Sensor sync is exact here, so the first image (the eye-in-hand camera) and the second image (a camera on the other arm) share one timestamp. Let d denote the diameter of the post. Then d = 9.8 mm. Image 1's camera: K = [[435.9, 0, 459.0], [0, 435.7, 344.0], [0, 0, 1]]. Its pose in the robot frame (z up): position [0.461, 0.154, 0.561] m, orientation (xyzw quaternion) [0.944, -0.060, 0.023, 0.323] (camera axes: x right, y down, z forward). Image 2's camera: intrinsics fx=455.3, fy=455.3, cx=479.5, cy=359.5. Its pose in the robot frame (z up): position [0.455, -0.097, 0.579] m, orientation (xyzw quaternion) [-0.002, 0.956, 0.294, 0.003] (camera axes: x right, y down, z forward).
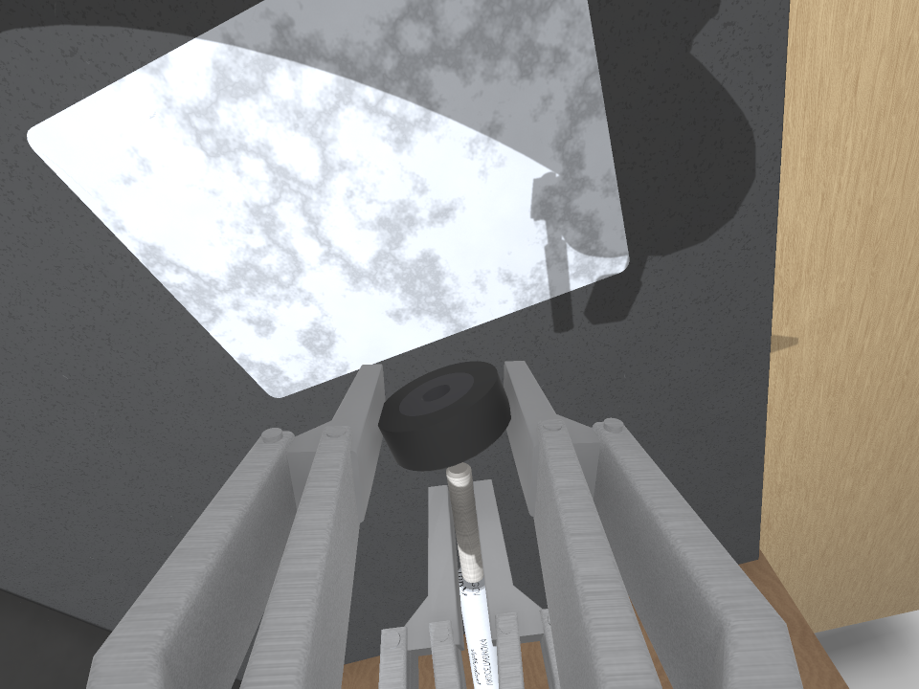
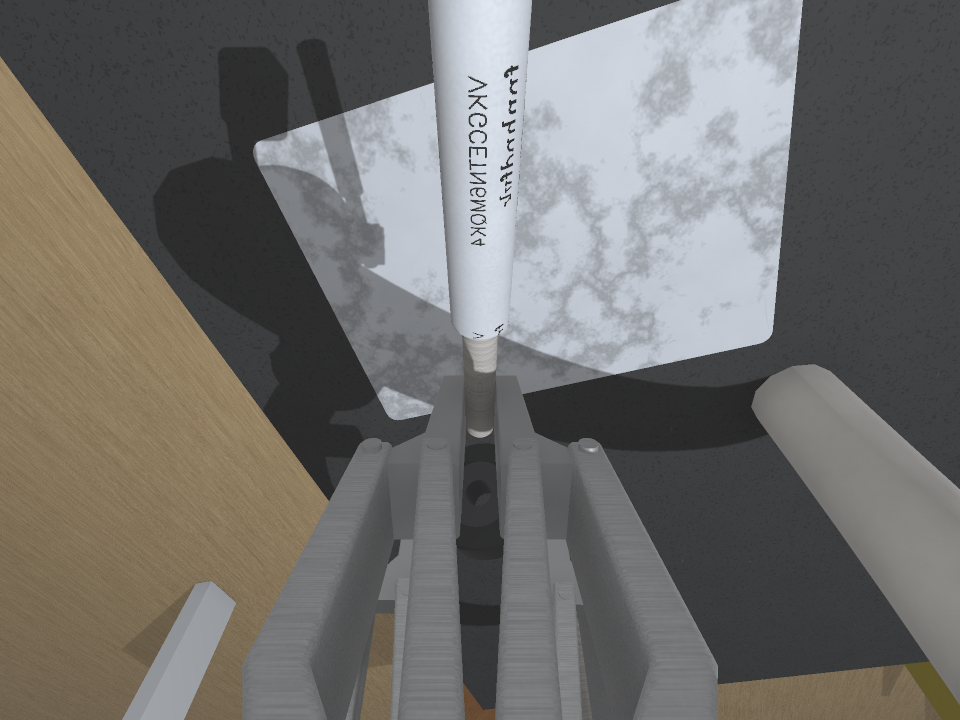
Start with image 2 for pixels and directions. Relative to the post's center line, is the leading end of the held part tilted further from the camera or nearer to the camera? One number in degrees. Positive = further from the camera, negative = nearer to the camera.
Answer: -2
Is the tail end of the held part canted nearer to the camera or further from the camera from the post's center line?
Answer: further
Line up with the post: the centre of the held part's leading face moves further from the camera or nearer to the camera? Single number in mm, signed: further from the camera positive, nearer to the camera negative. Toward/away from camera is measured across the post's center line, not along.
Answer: 14.0
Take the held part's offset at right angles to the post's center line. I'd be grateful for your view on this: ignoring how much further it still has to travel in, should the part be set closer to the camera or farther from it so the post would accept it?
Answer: farther
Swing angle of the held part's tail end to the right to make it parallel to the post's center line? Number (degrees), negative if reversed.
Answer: -14
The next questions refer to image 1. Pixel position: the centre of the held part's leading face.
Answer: (452, 430)
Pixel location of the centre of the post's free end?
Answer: (458, 467)
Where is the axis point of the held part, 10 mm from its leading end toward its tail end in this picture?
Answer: (441, 405)
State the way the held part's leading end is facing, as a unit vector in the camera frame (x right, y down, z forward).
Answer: [0.36, 0.88, 0.30]
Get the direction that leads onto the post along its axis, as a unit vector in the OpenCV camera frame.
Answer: [0.12, 0.93, 0.35]
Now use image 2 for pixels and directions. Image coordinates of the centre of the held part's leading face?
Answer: (478, 492)
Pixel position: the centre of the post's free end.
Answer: (479, 427)
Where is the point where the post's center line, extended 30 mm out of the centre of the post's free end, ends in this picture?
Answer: (479, 464)
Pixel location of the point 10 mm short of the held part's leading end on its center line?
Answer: (484, 501)
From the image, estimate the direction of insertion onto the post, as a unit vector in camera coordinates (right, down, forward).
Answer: [0.00, -0.62, -0.78]
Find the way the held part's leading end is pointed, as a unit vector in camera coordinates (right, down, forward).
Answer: [-0.24, -0.57, -0.78]
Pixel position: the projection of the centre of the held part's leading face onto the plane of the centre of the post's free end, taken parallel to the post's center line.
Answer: (477, 463)
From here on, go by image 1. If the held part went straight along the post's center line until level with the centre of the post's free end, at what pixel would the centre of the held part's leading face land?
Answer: (461, 491)
